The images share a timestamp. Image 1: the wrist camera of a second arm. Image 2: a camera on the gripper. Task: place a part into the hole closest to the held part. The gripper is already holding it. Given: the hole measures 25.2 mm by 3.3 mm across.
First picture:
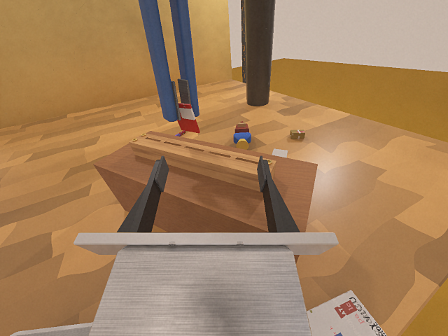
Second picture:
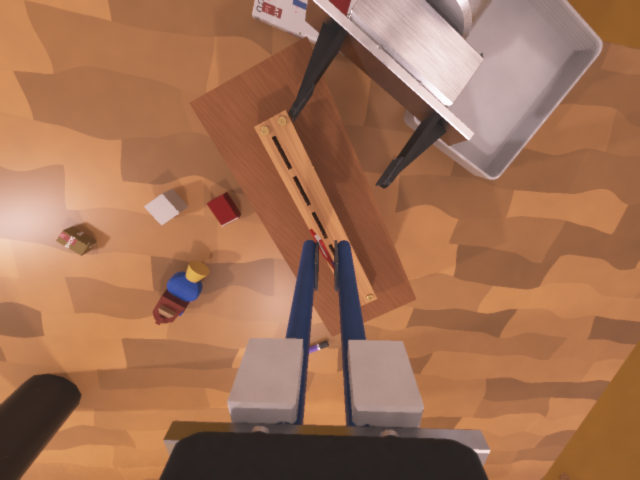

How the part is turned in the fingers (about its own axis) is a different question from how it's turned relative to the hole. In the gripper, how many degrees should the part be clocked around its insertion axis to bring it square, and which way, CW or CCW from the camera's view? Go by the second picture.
26° CW

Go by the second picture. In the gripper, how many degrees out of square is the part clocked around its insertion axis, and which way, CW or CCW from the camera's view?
26° CCW

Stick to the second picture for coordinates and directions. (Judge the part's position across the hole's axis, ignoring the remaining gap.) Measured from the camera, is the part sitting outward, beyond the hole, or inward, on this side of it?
Outward

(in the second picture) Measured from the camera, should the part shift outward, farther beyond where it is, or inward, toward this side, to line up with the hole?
Inward

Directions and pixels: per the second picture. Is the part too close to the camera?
No.

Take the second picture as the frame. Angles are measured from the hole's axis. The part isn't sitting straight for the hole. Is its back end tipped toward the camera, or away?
Toward

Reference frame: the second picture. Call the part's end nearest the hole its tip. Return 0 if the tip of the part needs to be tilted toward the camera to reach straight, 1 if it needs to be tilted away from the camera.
0

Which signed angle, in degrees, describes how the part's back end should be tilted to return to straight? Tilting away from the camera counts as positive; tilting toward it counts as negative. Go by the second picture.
+3°

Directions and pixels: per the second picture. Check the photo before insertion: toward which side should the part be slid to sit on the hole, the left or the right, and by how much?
The right, 4.9 mm

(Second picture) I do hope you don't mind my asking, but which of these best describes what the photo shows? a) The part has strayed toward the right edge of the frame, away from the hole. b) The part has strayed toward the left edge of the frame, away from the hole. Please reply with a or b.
b

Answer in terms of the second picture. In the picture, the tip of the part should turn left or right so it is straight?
right

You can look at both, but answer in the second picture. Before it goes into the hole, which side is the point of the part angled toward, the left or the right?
It's angled toward the left.
